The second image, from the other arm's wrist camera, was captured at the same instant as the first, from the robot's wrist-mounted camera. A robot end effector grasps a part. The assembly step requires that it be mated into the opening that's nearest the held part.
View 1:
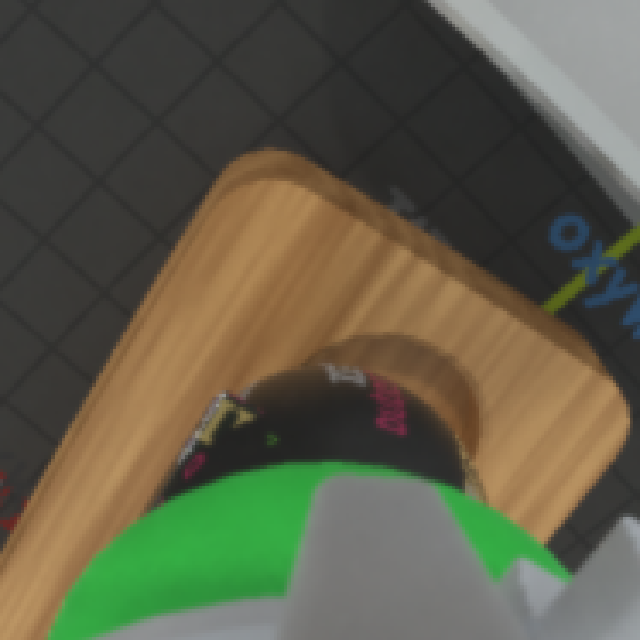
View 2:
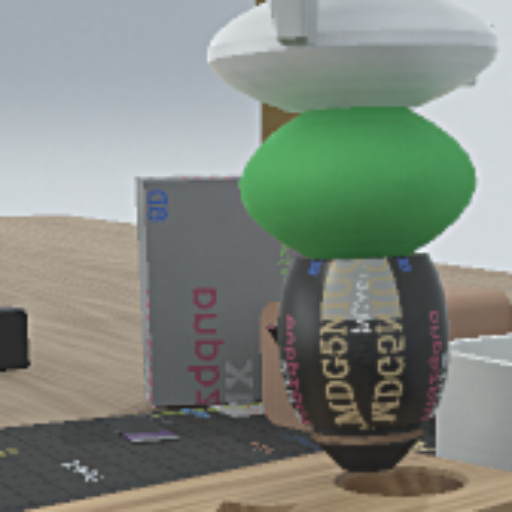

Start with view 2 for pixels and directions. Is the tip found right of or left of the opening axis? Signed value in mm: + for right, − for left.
-6.0

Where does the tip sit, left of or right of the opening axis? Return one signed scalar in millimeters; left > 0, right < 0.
6.0

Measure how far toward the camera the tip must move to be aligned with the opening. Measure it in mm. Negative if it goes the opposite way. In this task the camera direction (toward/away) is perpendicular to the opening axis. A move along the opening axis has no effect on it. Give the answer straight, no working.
1.9

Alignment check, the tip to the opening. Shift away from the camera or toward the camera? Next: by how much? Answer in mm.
1.9 mm toward

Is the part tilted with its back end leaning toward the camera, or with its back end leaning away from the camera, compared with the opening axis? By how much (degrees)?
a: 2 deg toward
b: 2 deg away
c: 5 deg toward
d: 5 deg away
b

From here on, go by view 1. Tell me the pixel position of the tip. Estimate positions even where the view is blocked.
[324, 442]

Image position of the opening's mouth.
[379, 437]

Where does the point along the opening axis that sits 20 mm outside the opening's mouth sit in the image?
[397, 527]

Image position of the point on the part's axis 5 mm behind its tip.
[324, 462]

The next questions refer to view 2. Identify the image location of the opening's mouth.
[401, 480]

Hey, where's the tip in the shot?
[368, 467]

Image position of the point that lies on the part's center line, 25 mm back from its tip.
[363, 332]

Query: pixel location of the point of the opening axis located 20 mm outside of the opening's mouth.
[401, 373]

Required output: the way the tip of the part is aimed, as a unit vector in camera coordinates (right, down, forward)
[0.04, 0.97, 0.25]

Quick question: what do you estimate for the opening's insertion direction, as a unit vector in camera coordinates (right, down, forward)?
[0.01, 0.96, 0.29]

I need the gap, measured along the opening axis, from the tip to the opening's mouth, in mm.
2.1

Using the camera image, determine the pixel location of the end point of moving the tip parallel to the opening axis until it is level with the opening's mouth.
[368, 478]

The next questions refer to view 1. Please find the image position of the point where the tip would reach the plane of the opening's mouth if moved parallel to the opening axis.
[324, 434]

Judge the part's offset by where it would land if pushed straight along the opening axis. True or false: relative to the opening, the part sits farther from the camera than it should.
False
